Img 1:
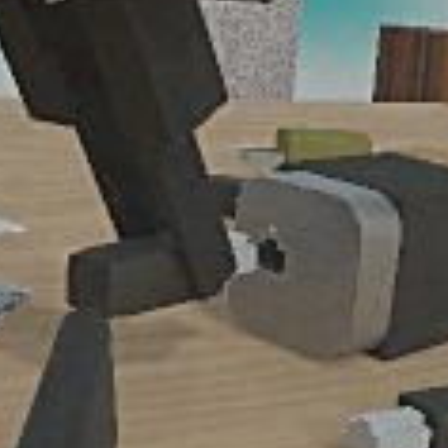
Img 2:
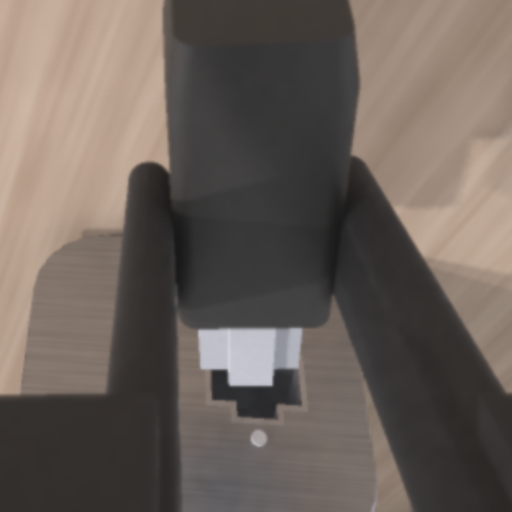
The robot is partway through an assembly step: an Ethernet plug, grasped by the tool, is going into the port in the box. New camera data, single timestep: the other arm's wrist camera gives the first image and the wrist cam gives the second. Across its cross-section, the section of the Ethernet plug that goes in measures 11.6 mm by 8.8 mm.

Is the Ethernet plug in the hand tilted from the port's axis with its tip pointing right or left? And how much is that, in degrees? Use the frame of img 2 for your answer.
right, 5°
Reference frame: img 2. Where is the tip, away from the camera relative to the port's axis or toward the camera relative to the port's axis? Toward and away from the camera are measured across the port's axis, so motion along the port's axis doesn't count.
toward
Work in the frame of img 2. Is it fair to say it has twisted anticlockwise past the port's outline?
Yes
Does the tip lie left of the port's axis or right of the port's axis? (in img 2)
left
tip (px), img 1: [239, 253]
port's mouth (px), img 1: [268, 258]
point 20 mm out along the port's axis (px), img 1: [218, 267]
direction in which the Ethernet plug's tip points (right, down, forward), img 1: [0.74, -0.10, 0.67]
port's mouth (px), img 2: [255, 379]
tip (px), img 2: [246, 345]
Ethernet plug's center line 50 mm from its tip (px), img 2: [255, 45]
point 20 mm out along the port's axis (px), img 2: [272, 296]
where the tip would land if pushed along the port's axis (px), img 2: [235, 405]
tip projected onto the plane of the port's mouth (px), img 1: [277, 247]
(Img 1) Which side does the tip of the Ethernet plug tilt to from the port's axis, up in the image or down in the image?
up
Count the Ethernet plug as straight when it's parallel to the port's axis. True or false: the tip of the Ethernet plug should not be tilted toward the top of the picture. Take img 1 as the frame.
True
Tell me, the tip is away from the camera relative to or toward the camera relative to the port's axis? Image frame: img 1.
toward
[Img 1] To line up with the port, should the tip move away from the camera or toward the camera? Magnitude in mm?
away, 4.1 mm
